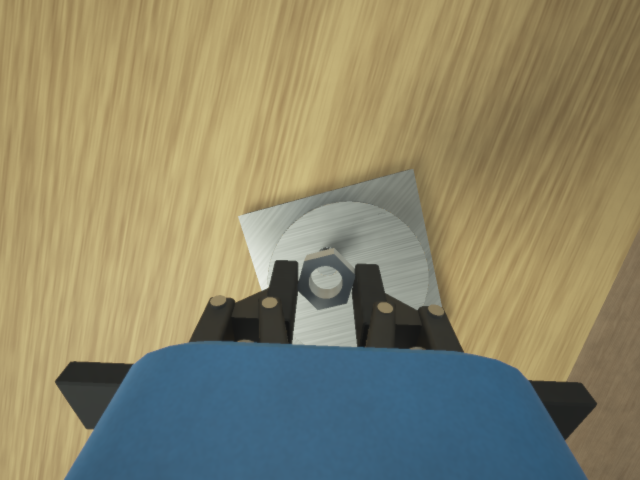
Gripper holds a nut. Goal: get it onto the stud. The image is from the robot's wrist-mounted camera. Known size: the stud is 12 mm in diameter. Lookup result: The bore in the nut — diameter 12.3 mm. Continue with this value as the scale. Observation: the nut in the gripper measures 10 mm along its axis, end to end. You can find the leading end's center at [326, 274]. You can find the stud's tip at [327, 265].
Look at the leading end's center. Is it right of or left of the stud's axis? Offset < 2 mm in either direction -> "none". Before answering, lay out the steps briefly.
Leading end at [326, 274], stud at [327, 265]
Gap along the axis ≈ 35.5 mm
Pushed straight on, it lands at [325, 253]
Its miss has a component of 2.3 px left
Scale that way ≈ 1.98 px/mm
Offset = 2.3 / 1.98 = 1.2 mm
Answer: none
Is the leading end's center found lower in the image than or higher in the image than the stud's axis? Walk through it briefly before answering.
Leading end at [326, 274], stud at [327, 265]
Gap along the axis ≈ 35.5 mm
Pushed straight on, it lands at [325, 253]
Its miss has a component of 11.8 px up in the image
Scale that way ≈ 1.92 px/mm
Offset = 11.8 / 1.92 = 6.1 mm
Answer: higher
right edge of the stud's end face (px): [338, 265]
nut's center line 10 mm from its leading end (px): [325, 282]
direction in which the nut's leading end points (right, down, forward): [0.06, -0.18, 0.98]
